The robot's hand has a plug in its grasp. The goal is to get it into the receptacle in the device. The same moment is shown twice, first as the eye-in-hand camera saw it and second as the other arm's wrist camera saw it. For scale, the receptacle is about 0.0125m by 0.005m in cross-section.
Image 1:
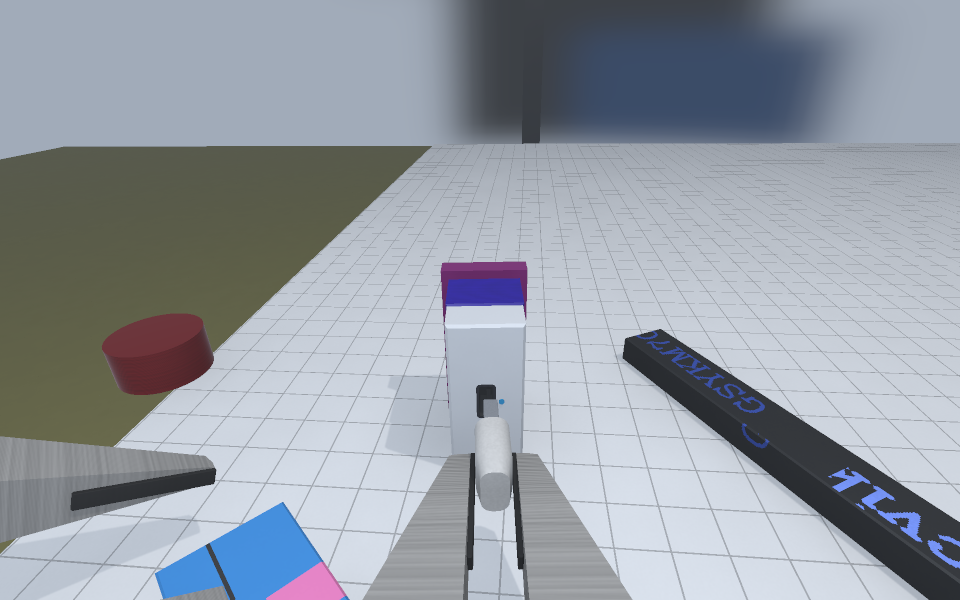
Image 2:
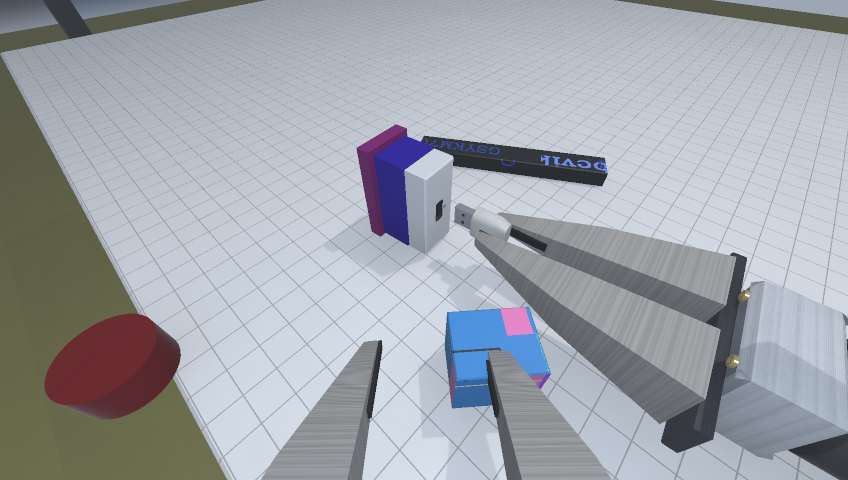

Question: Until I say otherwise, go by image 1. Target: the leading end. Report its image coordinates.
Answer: [490, 414]
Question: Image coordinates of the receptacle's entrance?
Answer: [486, 401]
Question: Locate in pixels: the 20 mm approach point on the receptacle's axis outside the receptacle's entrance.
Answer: [487, 442]
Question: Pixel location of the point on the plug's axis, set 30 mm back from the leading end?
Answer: [494, 487]
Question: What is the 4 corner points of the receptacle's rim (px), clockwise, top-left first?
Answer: [478, 386], [493, 386], [493, 415], [479, 416]
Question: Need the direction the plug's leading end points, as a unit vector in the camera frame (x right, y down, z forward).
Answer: [-0.02, -0.45, 0.89]
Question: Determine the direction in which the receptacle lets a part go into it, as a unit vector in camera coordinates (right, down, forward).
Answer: [-0.01, -0.45, 0.89]
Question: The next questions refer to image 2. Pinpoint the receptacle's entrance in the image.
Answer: [439, 210]
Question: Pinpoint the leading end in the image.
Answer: [456, 212]
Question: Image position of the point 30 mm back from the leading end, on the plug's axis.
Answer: [504, 234]
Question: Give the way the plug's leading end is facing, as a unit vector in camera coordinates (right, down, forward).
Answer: [-0.80, -0.43, 0.42]
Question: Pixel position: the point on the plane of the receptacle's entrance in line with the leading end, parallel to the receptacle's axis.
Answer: [440, 204]
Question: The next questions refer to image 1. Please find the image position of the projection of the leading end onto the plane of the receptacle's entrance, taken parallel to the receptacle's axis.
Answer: [489, 392]
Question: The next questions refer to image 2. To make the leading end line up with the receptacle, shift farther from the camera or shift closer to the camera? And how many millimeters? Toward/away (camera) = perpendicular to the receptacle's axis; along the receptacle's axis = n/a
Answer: Farther, 1.8 mm
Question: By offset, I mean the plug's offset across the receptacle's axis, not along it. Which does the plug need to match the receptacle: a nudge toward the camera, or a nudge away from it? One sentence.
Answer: It needs a nudge away from the camera.
